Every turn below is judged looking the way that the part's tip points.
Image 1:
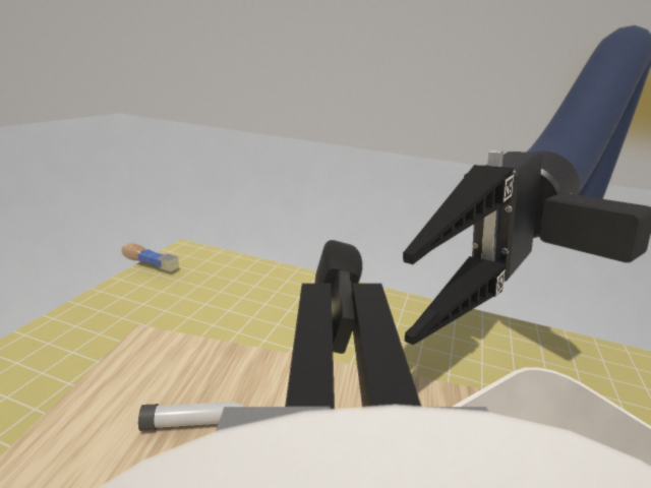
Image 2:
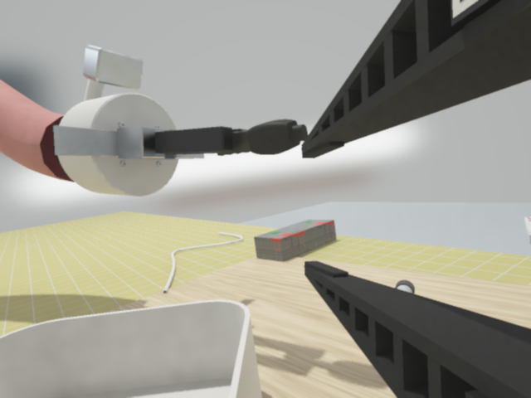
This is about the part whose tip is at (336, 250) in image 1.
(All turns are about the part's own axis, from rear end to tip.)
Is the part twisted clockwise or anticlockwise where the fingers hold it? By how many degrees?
16° clockwise
